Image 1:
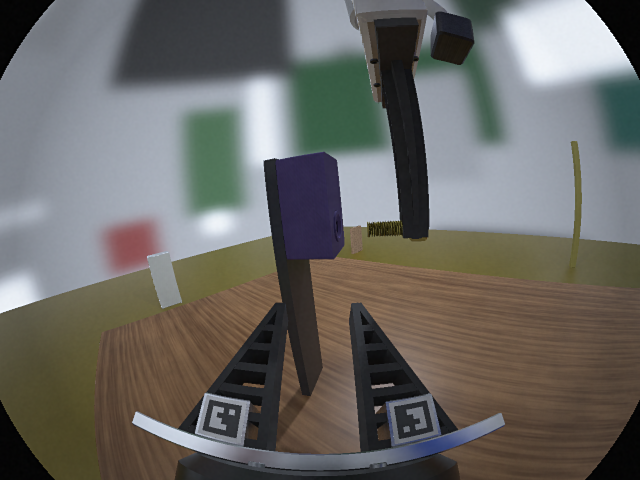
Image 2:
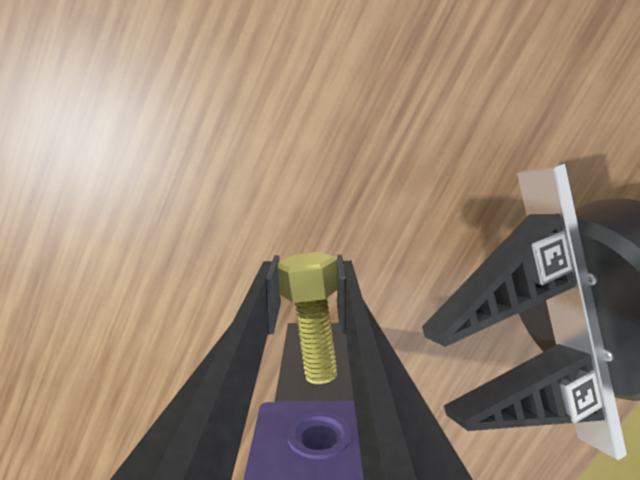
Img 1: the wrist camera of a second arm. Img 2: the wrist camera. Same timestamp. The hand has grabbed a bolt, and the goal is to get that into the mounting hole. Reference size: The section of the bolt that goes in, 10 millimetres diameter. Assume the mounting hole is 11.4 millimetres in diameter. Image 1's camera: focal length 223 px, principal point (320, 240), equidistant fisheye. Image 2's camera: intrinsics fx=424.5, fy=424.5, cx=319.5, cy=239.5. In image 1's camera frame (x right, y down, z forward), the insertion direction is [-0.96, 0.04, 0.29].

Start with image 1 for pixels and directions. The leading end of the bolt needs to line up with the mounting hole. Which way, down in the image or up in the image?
up
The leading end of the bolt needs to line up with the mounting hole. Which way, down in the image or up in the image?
up
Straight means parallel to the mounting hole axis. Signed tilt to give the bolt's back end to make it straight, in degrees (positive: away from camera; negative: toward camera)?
-7°
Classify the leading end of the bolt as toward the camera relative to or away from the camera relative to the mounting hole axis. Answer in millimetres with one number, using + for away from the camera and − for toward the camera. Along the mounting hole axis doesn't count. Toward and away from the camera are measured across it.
0
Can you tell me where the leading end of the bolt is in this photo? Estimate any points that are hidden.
(367, 229)
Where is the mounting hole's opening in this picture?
(338, 226)
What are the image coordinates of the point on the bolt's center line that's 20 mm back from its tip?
(399, 228)
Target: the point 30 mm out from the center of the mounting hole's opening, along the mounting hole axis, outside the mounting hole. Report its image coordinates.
(386, 223)
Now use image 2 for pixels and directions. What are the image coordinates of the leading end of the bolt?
(321, 375)
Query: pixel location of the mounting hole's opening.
(319, 432)
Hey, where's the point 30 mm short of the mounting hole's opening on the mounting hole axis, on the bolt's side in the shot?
(318, 344)
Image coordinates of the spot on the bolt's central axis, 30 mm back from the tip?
(308, 282)
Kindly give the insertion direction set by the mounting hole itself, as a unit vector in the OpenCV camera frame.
[0.01, 0.97, 0.25]
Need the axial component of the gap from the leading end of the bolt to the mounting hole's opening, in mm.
18 mm
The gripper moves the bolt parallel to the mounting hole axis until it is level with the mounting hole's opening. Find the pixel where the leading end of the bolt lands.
(322, 425)
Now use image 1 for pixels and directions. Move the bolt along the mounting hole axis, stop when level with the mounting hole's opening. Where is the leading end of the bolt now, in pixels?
(339, 230)
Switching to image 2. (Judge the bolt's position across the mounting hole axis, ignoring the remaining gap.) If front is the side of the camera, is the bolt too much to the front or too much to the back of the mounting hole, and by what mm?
Too much to the back, 3 mm.
